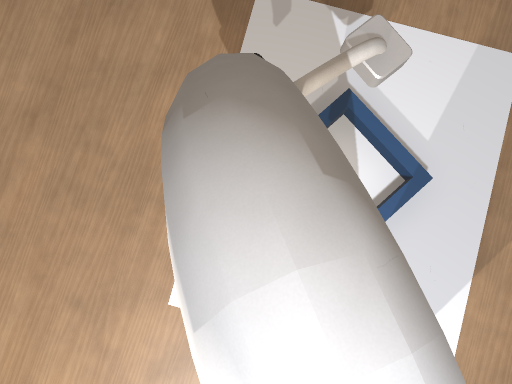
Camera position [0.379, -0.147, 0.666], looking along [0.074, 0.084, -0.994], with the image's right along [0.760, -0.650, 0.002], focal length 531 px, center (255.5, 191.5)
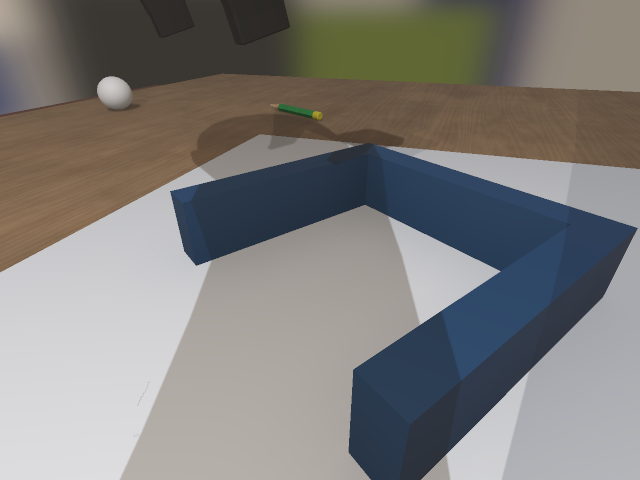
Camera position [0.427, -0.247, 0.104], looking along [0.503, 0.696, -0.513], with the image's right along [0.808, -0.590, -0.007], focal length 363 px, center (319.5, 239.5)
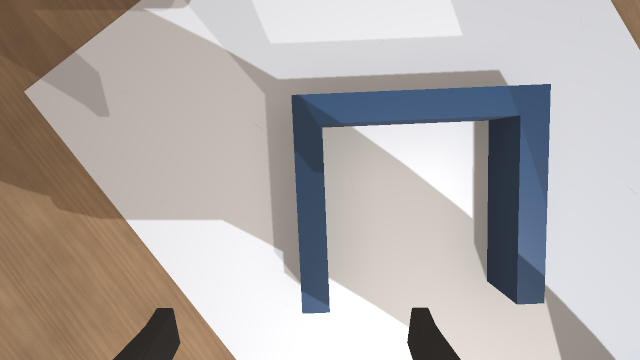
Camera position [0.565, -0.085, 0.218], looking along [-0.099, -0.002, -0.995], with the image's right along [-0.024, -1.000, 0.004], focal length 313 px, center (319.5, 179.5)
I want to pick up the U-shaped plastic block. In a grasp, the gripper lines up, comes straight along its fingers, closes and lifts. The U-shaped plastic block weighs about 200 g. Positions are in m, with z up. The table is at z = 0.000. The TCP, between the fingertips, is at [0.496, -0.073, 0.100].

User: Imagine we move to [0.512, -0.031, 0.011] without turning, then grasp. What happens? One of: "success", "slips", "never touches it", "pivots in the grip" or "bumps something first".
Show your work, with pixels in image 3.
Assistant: Open fingertips: [172, 230] and [309, 230]
Their height above the table: 0.011 m
Way in: a finger hits the U-shaped plastic block at [317, 265].
Answer: bumps something first

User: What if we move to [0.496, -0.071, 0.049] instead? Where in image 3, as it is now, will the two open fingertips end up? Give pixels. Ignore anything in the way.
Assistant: [214, 274] and [379, 274]

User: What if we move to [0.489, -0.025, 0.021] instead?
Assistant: [159, 268] and [300, 268]

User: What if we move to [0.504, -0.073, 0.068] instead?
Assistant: [205, 272] and [390, 272]

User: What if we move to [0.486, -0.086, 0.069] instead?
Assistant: [232, 307] and [417, 307]
